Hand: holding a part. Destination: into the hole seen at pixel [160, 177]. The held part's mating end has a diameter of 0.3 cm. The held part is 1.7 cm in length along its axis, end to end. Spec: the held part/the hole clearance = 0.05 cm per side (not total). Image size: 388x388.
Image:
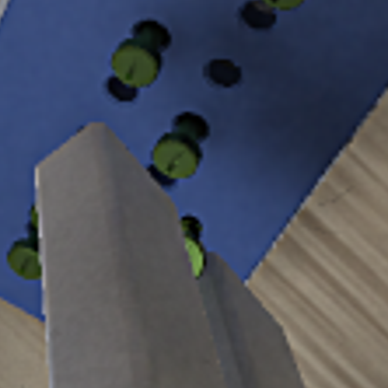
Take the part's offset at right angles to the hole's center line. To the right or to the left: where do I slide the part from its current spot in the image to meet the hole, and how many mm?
To the left, 5.7 mm
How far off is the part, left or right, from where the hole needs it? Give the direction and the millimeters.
5.7 mm right
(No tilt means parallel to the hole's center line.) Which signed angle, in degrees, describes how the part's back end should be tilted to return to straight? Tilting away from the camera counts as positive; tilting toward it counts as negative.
+32°
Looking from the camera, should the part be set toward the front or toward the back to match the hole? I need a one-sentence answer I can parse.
It should be set toward the back.
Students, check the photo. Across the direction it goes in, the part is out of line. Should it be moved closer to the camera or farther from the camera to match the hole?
Farther
